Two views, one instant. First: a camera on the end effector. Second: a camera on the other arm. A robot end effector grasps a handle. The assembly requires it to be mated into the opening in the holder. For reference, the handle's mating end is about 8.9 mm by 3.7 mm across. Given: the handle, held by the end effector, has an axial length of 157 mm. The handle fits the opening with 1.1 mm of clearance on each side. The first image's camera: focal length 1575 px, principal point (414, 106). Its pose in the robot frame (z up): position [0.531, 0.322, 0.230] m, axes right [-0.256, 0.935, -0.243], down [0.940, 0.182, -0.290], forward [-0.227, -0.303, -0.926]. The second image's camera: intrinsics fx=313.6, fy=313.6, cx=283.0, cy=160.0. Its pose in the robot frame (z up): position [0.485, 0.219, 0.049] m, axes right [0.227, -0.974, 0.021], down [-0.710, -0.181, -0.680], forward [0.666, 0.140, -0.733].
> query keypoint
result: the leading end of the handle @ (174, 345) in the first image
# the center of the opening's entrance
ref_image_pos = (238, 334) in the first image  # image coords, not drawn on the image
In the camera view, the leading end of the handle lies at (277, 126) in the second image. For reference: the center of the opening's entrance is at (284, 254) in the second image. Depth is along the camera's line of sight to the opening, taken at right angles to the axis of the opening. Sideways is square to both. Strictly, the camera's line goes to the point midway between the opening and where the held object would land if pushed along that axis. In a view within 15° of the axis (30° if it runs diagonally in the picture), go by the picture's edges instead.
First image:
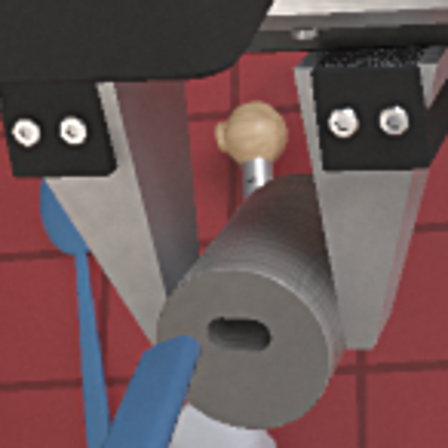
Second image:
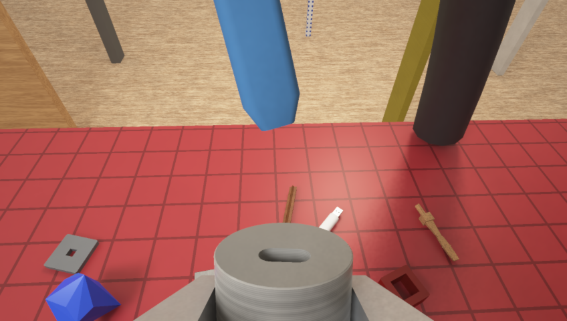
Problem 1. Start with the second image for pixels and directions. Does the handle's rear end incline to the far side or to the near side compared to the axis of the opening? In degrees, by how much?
Near side, 7 deg
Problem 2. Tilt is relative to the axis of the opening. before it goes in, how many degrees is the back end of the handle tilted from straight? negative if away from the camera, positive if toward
+7°
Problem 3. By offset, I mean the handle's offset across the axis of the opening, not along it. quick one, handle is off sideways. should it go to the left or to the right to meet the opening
to the right
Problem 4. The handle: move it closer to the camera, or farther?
Farther
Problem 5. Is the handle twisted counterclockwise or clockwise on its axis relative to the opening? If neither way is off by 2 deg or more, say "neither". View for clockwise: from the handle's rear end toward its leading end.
Counterclockwise
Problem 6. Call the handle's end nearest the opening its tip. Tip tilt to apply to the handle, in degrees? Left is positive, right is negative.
+13°
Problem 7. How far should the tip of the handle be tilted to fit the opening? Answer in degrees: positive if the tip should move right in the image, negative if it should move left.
-13°
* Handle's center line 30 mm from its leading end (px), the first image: (142, 427)
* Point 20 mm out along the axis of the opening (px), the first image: (198, 395)
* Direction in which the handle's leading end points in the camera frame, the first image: [-0.02, -0.20, 0.98]
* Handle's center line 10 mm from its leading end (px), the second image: (261, 59)
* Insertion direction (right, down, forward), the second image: [0.00, 0.98, 0.19]
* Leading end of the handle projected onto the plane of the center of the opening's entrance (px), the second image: (278, 291)
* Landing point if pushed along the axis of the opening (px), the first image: (234, 263)
